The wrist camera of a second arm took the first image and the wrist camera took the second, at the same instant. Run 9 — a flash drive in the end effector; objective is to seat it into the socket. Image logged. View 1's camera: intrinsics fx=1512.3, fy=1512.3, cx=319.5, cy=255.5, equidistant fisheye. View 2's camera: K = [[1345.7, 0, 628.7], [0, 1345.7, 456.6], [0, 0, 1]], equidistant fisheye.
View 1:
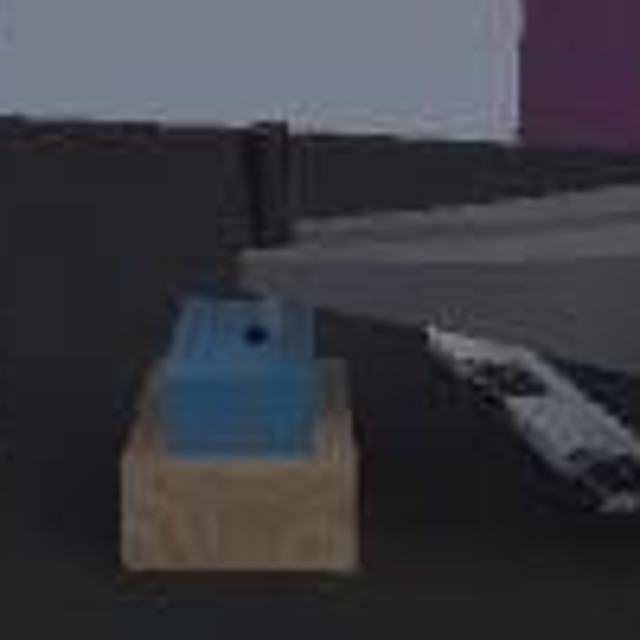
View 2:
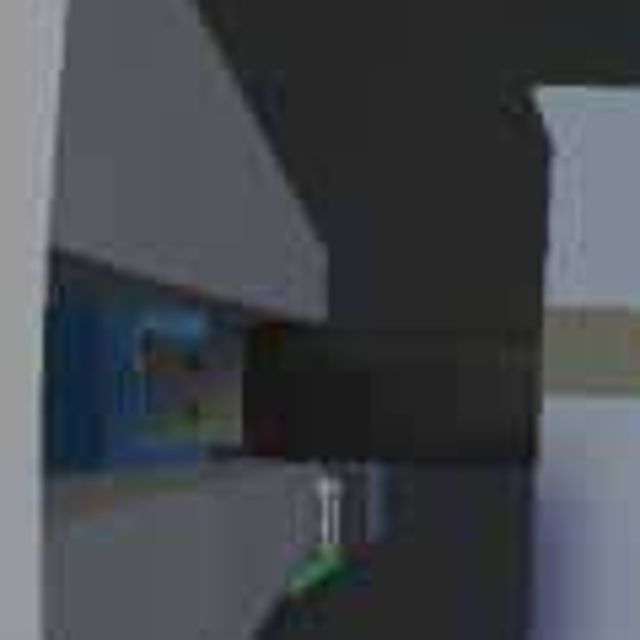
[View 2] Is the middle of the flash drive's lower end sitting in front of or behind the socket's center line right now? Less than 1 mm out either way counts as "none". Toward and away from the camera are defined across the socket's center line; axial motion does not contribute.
in front
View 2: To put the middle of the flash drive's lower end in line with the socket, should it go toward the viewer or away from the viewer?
away
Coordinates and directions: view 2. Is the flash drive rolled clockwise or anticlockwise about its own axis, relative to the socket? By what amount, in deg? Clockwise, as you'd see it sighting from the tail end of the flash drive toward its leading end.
clockwise, 7.5°
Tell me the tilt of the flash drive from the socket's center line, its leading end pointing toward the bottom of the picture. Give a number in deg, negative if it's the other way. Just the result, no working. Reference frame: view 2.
0.4
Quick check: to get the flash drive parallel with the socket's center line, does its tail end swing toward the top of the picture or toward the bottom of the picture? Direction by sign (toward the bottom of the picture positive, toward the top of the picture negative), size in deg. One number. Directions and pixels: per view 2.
0.4
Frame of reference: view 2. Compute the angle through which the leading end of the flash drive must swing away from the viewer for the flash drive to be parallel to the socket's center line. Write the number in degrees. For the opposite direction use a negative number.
4.8
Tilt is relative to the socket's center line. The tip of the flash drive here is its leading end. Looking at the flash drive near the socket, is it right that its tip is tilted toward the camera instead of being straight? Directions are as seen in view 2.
Yes
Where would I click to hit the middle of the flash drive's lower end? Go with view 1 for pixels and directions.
(280, 324)
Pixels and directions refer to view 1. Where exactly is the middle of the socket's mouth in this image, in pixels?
(256, 335)
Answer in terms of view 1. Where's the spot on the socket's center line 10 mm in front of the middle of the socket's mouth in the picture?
(256, 292)
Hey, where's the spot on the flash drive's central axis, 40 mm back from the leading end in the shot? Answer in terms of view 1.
(266, 145)
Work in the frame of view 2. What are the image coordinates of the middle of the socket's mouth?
(150, 383)
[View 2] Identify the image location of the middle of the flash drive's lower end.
(152, 389)
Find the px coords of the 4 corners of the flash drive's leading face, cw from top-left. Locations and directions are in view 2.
(146, 334), (160, 336), (157, 442), (144, 443)
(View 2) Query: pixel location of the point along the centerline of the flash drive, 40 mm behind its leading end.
(504, 395)
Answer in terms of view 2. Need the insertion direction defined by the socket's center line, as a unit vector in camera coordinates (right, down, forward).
[-1.00, -0.04, 0.07]
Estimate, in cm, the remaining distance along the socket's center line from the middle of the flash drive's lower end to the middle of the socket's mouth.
0.27 cm
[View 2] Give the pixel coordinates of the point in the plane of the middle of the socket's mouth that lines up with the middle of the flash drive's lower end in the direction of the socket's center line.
(131, 388)
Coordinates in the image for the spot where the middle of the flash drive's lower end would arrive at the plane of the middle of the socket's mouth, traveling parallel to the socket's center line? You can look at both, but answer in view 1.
(280, 336)
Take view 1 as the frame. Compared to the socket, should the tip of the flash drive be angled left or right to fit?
Left.
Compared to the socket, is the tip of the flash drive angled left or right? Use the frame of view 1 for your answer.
Right.
